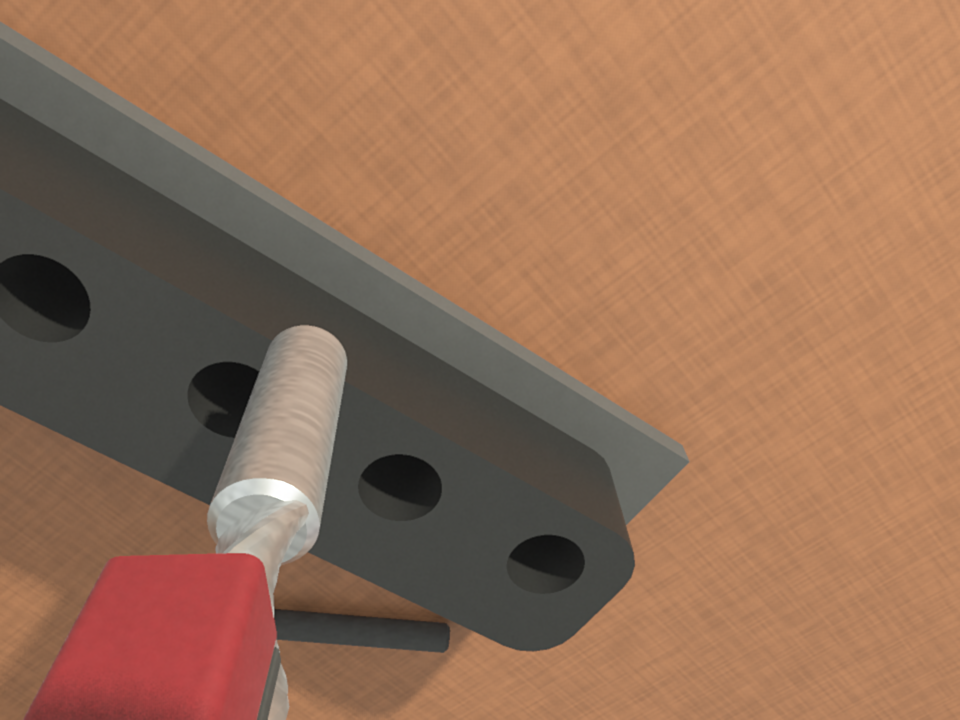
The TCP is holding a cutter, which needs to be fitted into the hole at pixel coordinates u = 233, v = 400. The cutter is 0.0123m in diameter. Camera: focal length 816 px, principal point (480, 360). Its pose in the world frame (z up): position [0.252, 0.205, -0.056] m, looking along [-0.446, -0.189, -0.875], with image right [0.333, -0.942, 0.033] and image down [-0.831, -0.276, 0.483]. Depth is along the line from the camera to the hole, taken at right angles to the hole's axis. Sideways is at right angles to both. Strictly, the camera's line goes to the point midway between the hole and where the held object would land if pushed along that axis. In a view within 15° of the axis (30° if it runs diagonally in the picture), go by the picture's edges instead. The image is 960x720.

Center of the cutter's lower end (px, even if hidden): (308, 358)
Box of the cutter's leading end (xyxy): [276, 329, 339, 385]
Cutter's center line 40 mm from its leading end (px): (265, 516)
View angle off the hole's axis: 35°
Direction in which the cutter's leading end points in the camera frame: [-0.07, -0.45, 0.89]
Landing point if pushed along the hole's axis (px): (314, 336)

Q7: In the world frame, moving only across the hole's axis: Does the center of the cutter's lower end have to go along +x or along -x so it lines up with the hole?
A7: -x

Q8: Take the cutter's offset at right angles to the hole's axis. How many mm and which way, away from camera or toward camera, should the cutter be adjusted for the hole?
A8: 17 mm away from the camera.

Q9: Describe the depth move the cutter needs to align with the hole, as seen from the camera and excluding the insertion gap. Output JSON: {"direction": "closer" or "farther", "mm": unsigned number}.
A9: {"direction": "farther", "mm": 17}

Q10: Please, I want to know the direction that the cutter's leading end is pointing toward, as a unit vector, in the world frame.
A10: [-0.05, 0.02, -1.00]

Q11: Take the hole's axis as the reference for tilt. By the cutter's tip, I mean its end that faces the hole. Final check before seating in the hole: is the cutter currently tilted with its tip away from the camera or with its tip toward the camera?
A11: It is tilted with its tip 3° away from the camera.

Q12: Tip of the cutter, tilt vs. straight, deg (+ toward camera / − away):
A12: -3°

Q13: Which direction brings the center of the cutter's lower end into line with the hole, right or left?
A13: Left

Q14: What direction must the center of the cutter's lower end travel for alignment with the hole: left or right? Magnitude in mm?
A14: Left, 9 mm

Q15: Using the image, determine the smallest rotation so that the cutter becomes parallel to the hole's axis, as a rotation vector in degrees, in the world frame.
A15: [-1, -3, 0]

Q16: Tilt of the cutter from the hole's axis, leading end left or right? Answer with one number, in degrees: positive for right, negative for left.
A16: -1
